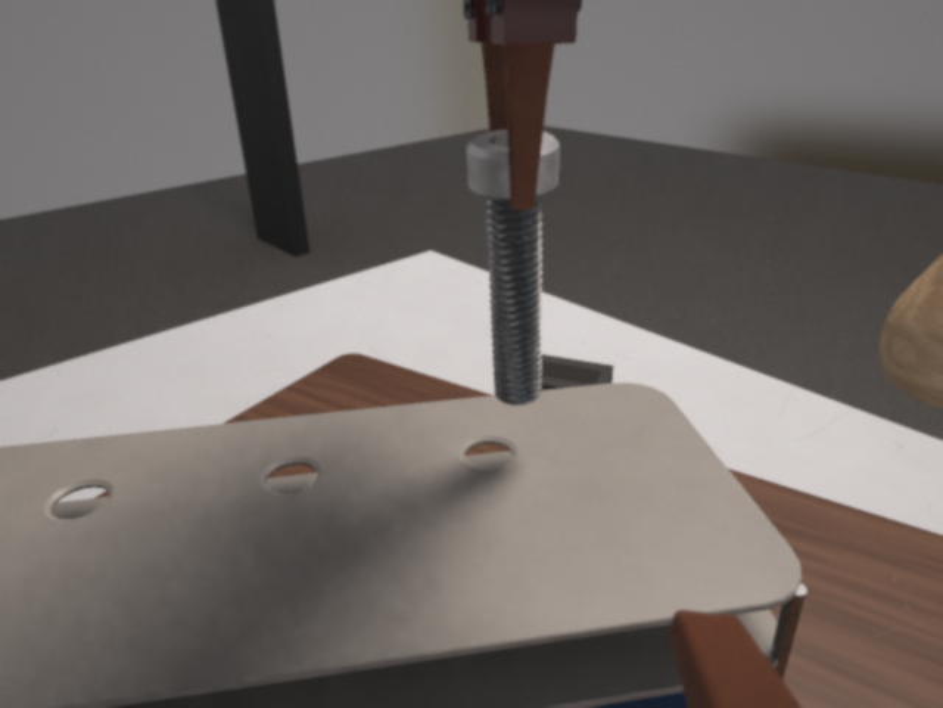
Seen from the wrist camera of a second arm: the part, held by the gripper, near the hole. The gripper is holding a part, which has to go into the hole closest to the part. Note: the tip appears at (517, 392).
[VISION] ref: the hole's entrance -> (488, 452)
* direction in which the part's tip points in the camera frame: [0.06, 0.84, 0.54]
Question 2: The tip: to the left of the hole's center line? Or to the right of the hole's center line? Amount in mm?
right, 10.0 mm
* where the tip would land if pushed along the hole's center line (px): (517, 451)
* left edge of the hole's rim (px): (463, 452)
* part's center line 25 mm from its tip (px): (516, 327)
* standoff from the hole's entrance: 23.5 mm
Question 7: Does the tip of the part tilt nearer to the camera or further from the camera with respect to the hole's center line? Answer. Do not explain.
further
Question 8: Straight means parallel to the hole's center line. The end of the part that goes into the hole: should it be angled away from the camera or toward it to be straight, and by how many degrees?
Toward the camera, 5°
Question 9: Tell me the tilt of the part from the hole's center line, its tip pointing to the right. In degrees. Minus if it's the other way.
1
